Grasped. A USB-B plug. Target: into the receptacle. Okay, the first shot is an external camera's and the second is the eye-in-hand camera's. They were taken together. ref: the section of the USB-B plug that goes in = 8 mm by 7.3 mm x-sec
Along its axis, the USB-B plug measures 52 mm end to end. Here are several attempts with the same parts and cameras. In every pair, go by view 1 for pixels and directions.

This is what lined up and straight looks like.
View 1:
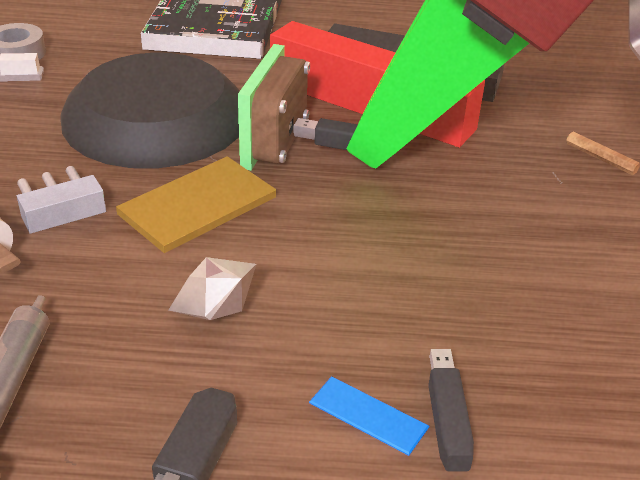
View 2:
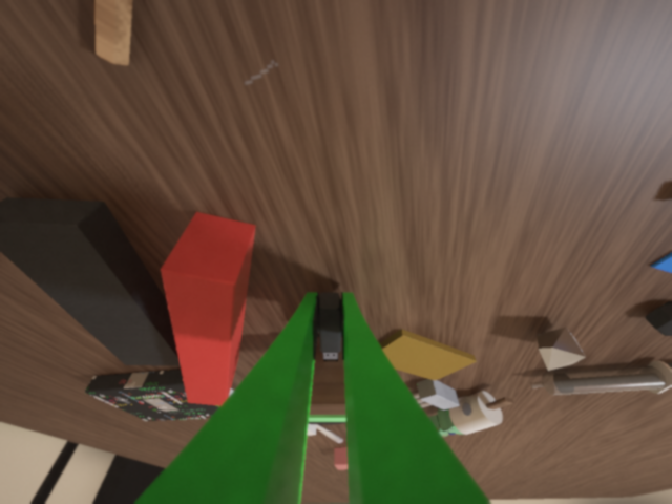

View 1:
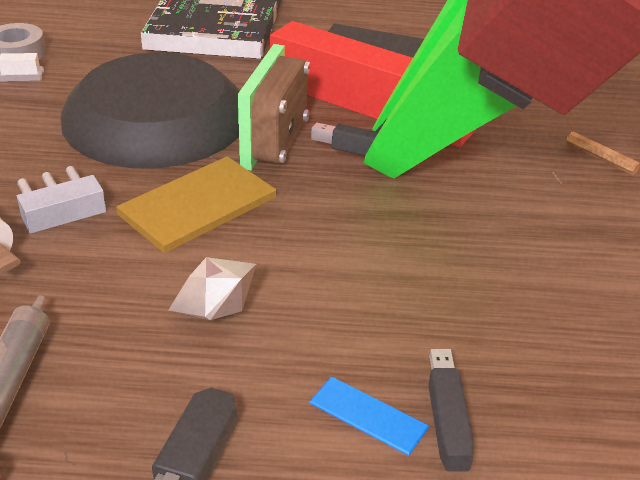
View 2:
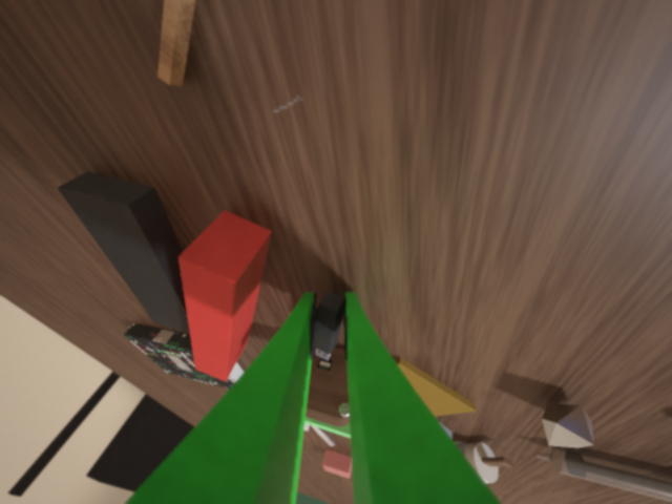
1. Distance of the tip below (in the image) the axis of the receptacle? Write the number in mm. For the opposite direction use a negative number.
0
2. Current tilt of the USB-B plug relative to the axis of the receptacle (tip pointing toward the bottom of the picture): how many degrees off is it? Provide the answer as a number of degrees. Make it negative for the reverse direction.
-2
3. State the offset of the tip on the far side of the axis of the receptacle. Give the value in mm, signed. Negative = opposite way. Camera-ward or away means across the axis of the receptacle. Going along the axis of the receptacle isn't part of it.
+1
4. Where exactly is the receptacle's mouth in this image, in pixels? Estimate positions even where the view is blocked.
(291, 126)

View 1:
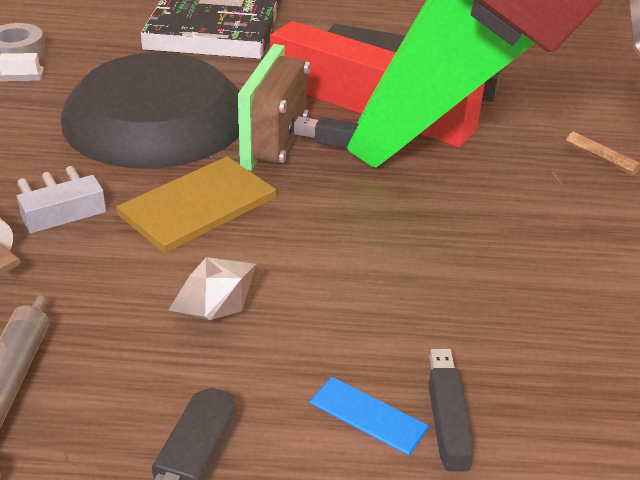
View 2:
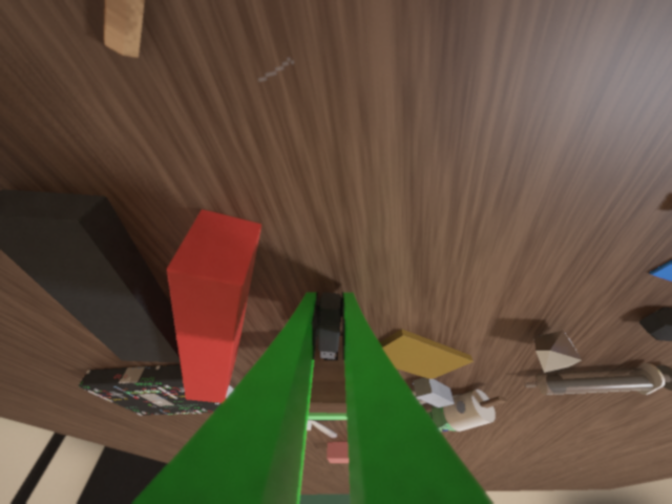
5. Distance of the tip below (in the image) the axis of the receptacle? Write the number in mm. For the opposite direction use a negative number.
-1
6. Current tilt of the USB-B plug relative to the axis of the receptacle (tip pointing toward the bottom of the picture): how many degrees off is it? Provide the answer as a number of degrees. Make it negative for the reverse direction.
0
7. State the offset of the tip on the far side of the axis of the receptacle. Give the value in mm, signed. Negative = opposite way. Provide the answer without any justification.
+2
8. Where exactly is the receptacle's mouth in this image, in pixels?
(291, 126)

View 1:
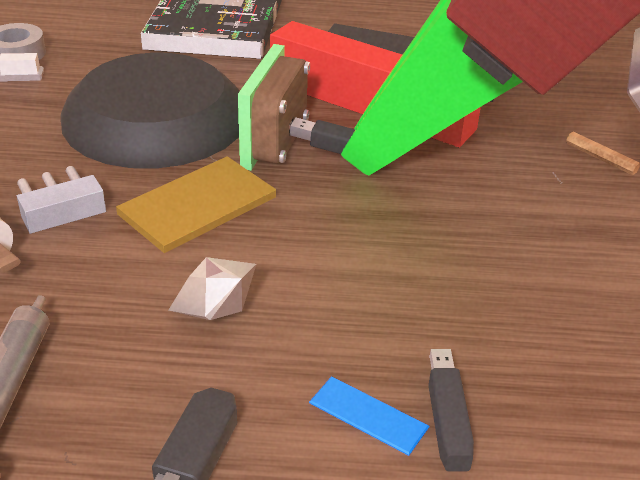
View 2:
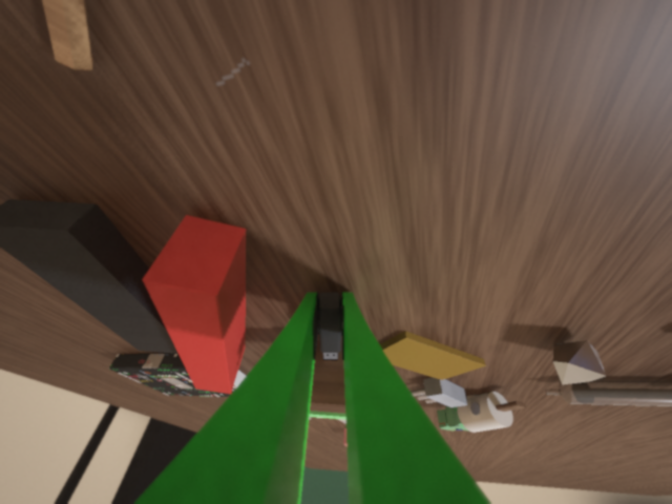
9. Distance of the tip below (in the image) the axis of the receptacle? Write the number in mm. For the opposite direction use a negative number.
0
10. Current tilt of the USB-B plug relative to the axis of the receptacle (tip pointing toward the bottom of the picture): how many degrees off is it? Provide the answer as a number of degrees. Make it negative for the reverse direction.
-5
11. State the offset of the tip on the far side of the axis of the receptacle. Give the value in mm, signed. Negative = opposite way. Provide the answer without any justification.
0
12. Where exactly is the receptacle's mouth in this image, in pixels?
(291, 126)
